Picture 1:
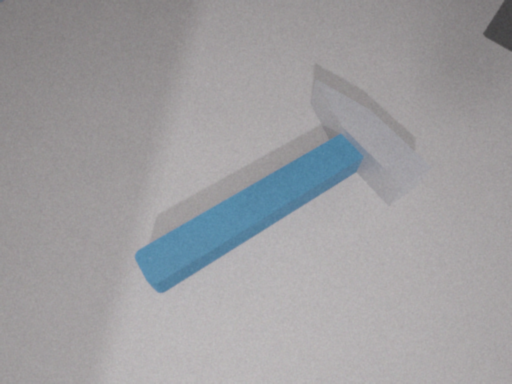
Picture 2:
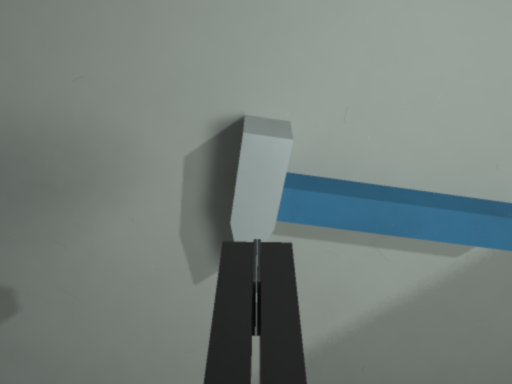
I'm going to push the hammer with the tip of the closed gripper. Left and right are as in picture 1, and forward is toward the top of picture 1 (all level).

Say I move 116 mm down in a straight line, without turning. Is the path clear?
No.
